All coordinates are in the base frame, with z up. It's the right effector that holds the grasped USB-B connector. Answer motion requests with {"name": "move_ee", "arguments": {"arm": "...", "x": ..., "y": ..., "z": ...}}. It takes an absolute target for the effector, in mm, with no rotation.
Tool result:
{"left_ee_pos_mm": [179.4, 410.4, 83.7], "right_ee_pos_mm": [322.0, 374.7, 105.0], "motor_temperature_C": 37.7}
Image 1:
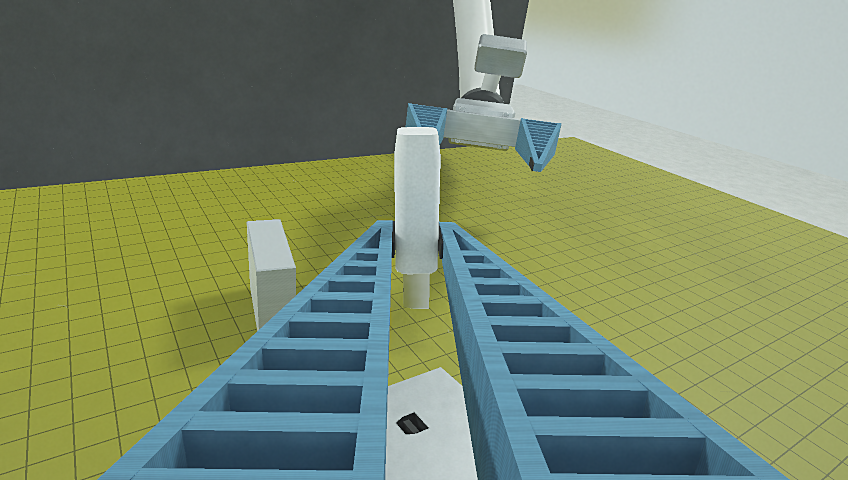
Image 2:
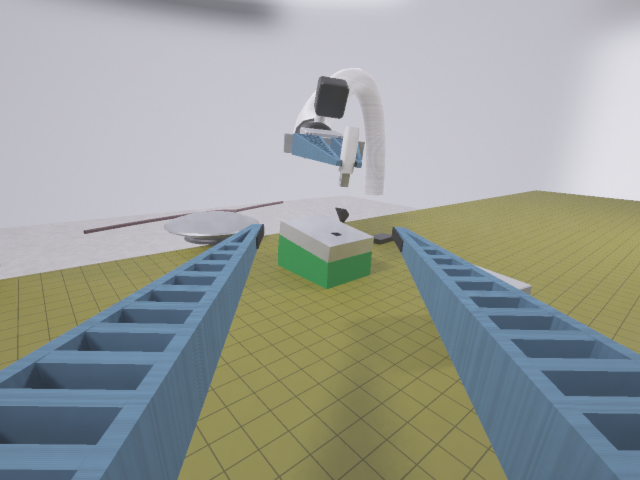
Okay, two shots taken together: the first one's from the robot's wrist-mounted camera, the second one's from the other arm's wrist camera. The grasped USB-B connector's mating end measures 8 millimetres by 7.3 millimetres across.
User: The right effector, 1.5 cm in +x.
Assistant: {"name": "move_ee", "arguments": {"arm": "right", "x": 337.0, "y": 374.7, "z": 105.0}}

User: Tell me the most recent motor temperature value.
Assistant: 37.7 C
